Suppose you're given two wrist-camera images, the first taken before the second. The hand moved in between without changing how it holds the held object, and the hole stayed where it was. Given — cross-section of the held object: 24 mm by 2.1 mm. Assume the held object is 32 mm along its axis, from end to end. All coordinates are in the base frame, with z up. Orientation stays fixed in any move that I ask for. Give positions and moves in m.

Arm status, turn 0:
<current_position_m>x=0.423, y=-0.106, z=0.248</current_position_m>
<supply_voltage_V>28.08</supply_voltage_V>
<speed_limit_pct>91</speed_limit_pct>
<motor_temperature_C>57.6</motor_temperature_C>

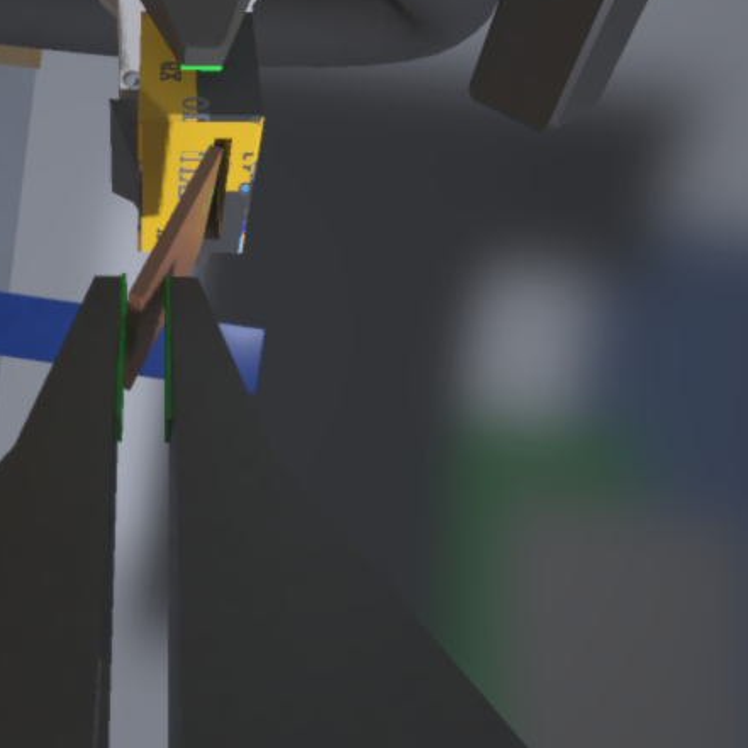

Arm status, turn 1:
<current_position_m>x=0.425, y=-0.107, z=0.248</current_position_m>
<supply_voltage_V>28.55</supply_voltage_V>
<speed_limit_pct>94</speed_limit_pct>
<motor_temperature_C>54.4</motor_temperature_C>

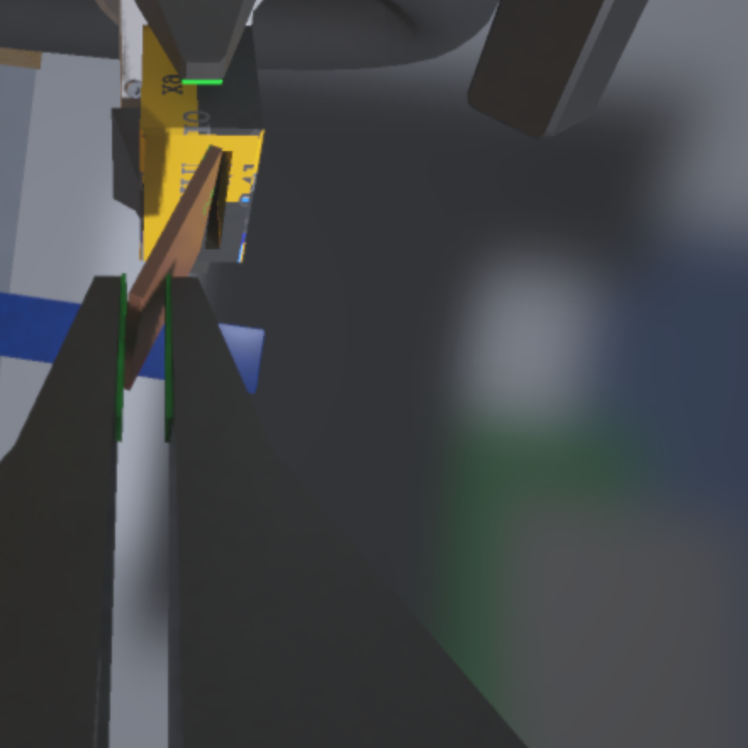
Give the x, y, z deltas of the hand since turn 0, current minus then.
x=0.002, y=-0.001, z=0.000
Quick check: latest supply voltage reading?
28.55 V
